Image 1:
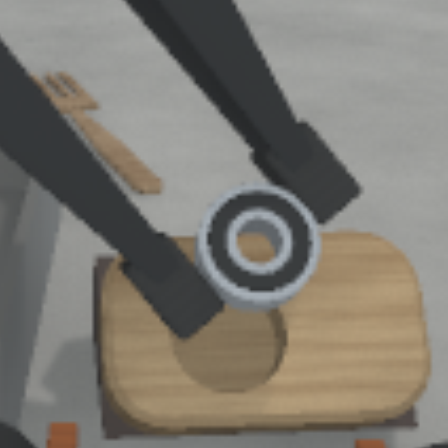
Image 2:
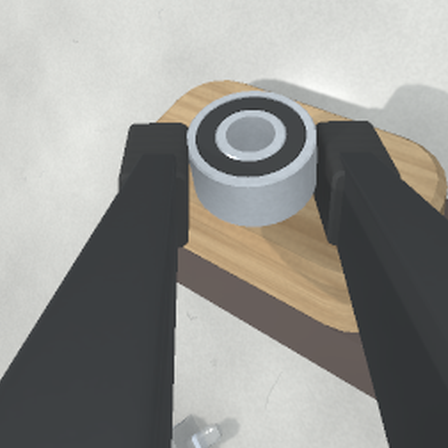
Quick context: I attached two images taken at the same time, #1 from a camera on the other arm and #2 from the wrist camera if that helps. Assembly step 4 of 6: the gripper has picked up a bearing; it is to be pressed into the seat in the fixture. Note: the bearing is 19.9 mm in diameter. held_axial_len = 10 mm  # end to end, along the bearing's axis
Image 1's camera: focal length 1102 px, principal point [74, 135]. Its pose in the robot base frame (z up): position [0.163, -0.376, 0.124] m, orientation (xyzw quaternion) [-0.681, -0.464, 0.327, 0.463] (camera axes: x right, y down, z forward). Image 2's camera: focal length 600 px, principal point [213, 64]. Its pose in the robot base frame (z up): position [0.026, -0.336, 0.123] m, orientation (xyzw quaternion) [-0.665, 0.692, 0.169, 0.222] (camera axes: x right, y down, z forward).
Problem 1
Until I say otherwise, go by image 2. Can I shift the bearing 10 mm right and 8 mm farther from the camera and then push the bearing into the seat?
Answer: No. Tilt the bearing's tail end 3 deg left, pivoting on its leading end. Then make that move, and push it straight in.

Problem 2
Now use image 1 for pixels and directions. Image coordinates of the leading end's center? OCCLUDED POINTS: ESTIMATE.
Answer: [251, 253]

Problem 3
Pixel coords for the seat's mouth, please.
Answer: [228, 333]

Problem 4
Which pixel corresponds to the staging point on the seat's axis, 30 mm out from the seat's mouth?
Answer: [258, 297]

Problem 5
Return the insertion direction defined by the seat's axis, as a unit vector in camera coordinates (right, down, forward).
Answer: [-0.02, 0.35, 0.94]

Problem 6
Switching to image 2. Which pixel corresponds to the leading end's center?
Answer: [254, 174]

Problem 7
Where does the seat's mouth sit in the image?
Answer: [313, 168]

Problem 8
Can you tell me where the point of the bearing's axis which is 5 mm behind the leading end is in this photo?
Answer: [252, 154]

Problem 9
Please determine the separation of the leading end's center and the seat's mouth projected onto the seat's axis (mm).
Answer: 9

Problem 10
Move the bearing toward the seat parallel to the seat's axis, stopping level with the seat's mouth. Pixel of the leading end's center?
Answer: [260, 208]

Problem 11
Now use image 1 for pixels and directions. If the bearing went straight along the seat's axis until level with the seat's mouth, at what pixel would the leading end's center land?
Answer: [243, 266]
